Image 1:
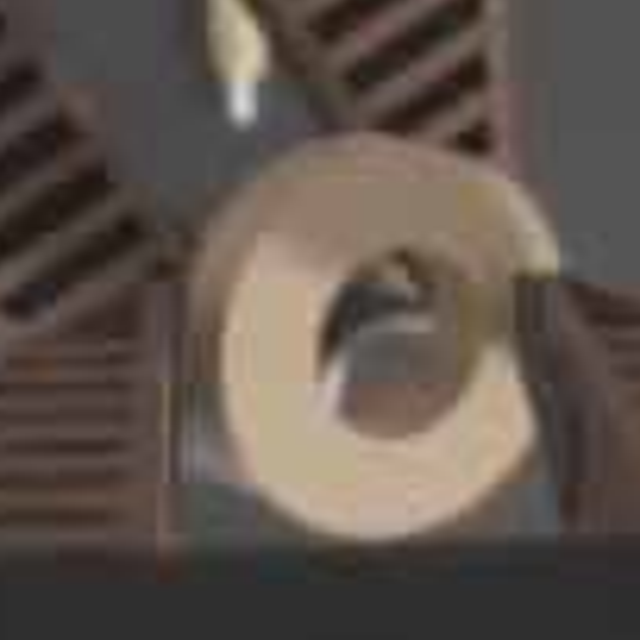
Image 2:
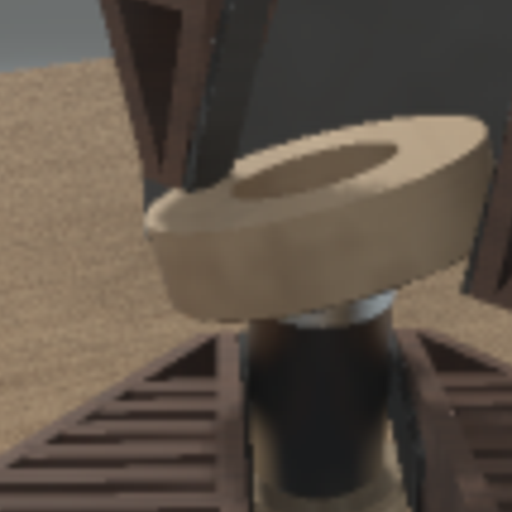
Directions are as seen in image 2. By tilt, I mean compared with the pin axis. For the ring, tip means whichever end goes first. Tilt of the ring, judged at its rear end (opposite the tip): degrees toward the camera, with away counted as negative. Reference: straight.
-11.7°
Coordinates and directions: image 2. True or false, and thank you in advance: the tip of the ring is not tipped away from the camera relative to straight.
True
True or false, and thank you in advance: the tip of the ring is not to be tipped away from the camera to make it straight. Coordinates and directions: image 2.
False
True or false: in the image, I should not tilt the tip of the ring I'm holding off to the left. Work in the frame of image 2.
False
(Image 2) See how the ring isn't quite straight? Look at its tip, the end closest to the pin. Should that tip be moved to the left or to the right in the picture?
Left
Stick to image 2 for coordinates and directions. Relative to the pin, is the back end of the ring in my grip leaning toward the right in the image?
No
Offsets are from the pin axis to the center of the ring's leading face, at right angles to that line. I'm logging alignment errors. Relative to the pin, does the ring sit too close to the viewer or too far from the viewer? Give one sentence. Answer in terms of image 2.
It sits too close to the viewer.
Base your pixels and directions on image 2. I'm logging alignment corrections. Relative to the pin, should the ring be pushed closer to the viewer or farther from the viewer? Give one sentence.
It should be pushed farther from the viewer.
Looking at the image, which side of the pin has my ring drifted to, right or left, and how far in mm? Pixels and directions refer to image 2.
Right, 1.3 mm
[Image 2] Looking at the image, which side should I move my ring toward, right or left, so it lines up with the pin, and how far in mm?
Left, 1.3 mm
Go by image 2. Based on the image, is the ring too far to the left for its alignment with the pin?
No
